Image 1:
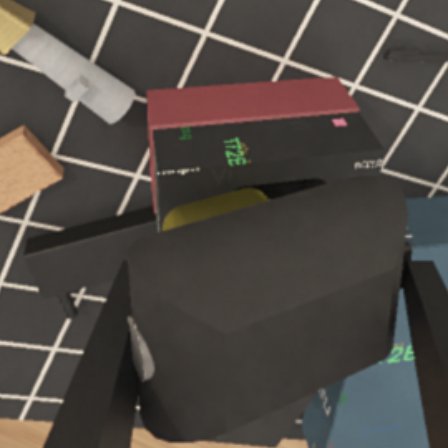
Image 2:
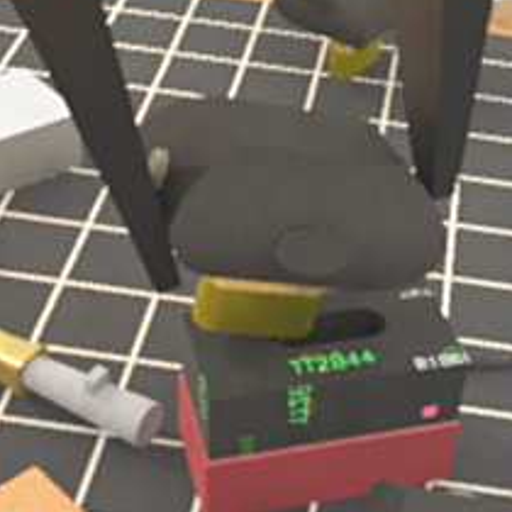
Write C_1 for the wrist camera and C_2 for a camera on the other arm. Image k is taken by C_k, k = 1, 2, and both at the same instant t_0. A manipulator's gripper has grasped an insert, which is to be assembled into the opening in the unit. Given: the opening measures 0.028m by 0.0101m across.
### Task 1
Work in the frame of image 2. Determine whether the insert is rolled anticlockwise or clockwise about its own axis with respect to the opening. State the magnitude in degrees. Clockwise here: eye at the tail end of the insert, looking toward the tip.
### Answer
1° clockwise
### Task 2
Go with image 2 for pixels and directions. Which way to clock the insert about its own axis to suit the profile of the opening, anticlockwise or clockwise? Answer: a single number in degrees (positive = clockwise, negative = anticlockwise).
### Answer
-1
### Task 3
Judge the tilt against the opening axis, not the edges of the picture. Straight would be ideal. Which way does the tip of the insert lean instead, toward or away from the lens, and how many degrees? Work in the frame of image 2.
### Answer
Toward the lens, 11°
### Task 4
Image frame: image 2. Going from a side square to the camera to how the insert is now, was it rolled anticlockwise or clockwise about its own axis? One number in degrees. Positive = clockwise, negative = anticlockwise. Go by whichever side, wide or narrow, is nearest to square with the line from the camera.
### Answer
-23
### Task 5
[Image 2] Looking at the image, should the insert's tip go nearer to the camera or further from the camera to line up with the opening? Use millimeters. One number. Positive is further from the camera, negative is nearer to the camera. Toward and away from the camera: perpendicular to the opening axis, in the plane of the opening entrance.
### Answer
5
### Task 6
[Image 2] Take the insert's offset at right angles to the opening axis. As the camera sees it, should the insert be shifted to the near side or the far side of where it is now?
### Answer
the far side
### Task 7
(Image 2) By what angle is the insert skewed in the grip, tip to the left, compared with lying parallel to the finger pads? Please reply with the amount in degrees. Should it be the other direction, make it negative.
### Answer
28
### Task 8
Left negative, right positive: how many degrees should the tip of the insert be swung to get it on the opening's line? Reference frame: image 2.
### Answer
11°
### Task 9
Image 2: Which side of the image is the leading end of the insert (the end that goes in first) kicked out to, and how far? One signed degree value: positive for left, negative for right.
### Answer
11°
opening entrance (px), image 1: (278, 197)
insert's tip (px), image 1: (213, 212)
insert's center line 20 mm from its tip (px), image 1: (248, 260)
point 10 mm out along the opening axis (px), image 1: (288, 224)
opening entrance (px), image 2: (327, 327)
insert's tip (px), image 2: (250, 323)
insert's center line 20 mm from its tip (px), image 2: (274, 245)
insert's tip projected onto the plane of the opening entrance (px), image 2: (250, 335)
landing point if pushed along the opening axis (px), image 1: (211, 203)
